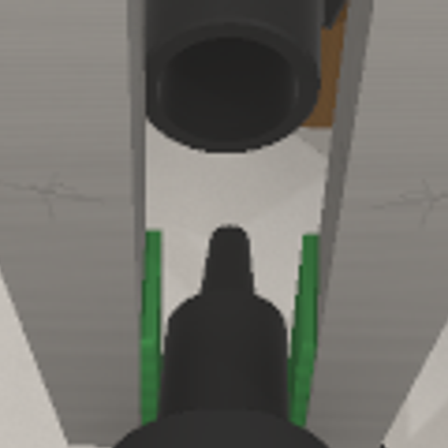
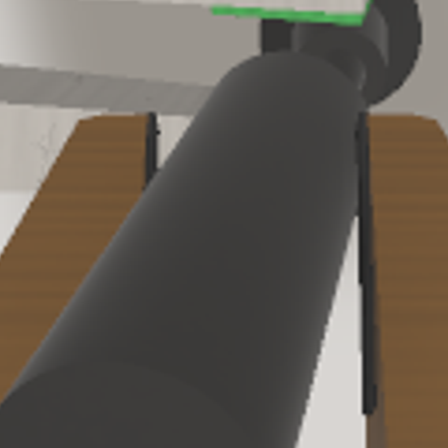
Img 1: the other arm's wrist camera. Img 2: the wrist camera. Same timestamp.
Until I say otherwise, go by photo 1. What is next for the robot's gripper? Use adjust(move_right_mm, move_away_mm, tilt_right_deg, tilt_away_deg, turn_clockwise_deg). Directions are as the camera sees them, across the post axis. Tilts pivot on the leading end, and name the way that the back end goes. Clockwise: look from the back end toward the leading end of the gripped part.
adjust(0.6, 4.4, 0, 6, 0)
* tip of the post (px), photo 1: (229, 239)
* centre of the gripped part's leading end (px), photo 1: (227, 91)
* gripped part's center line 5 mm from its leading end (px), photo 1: (229, 40)
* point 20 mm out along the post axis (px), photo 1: (236, 55)
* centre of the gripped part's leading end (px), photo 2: (287, 132)
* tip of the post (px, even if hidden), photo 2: (339, 102)
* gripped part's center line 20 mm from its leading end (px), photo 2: (245, 225)
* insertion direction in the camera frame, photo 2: [0.09, -0.35, 0.93]
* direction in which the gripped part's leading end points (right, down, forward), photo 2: [0.20, -0.34, 0.92]
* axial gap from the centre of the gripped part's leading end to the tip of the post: 11 mm
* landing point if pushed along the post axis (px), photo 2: (292, 93)
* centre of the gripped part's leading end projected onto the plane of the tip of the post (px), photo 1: (223, 197)
